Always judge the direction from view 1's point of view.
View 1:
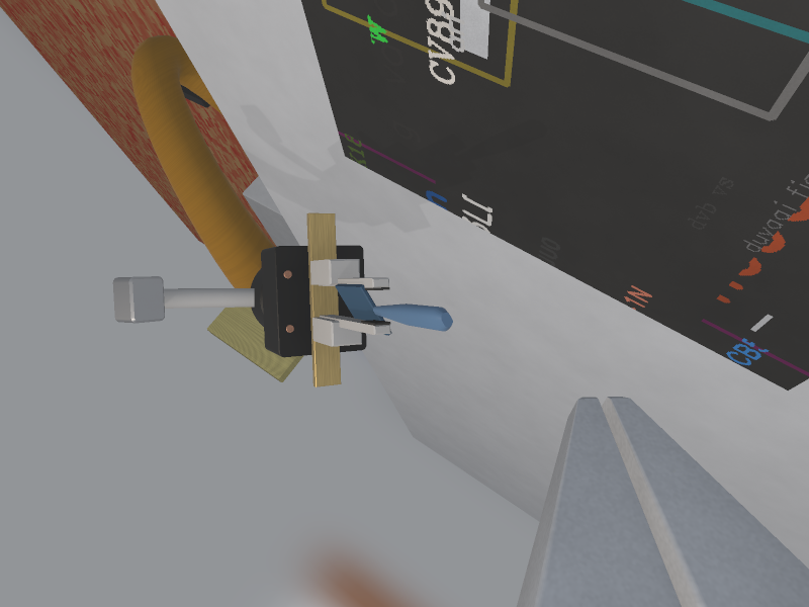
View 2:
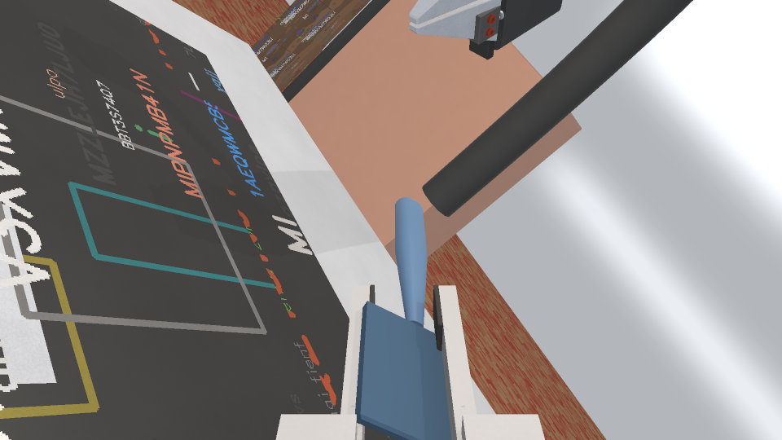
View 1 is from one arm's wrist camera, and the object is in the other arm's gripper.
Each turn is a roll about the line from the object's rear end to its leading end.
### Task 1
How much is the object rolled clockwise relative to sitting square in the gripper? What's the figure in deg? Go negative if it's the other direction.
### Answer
-30.5
